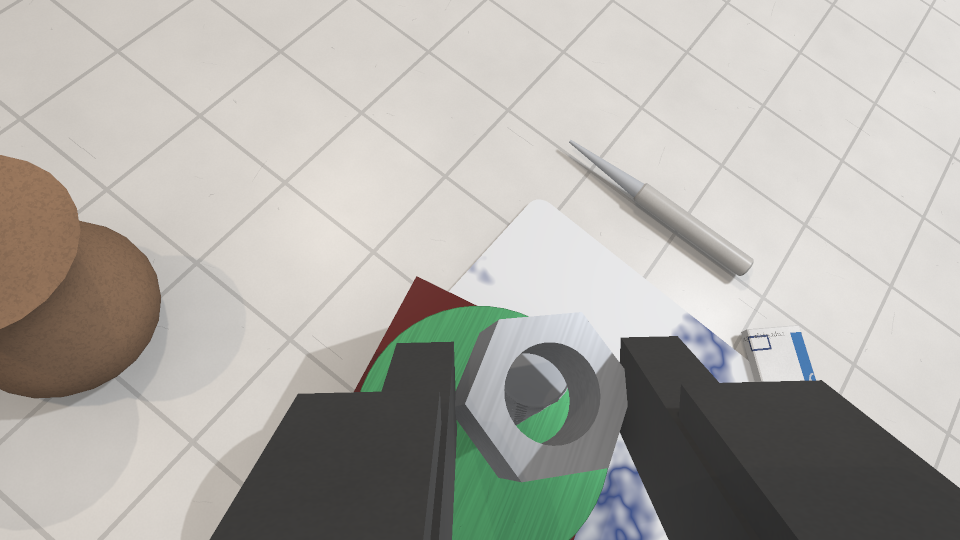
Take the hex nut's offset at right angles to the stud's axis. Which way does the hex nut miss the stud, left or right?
left
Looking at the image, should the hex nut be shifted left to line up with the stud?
No
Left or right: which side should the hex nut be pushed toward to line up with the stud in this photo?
right
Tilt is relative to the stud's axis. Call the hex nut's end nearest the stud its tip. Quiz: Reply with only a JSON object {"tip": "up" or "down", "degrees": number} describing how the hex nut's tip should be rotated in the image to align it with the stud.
{"tip": "down", "degrees": 5.8}
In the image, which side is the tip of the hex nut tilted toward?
Left
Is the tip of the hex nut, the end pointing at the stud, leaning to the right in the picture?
No
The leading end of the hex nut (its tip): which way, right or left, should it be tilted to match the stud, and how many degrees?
Right, 4.5°
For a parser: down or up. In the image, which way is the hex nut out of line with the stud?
down
